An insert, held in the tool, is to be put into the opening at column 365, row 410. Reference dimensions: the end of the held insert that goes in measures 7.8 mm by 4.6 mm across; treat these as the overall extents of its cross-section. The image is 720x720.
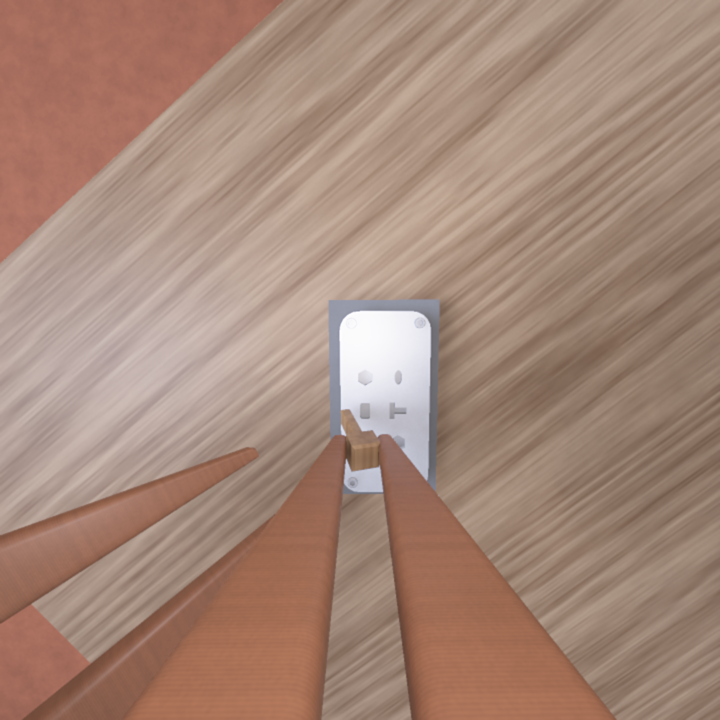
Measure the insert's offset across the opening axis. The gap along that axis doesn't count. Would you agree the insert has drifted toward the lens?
No

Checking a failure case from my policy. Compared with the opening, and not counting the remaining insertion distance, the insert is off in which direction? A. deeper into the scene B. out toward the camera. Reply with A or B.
A

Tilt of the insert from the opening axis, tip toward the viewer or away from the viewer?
Toward

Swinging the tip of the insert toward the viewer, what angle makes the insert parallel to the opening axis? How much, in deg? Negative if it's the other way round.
-10

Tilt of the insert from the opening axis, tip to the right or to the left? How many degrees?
16° left

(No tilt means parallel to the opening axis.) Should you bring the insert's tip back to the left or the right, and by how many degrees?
The right, 16°
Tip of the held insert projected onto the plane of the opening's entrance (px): (346, 411)

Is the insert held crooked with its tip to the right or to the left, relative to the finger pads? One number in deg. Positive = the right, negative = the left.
-15
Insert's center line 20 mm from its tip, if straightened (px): (343, 430)
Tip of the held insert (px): (345, 416)
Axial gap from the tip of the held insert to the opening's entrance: 8.6 mm
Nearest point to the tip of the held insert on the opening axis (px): (365, 415)
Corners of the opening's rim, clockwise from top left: (360, 402), (370, 402), (370, 418), (360, 418)

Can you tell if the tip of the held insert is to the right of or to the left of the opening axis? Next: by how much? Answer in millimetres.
9.3 mm left
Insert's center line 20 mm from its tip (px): (356, 438)
